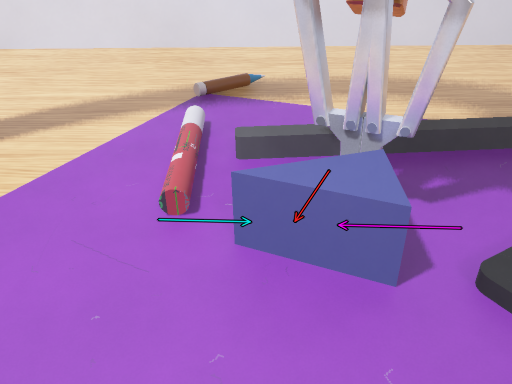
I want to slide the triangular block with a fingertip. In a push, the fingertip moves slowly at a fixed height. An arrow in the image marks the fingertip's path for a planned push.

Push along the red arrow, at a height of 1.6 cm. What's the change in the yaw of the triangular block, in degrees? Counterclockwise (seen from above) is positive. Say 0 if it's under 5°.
29
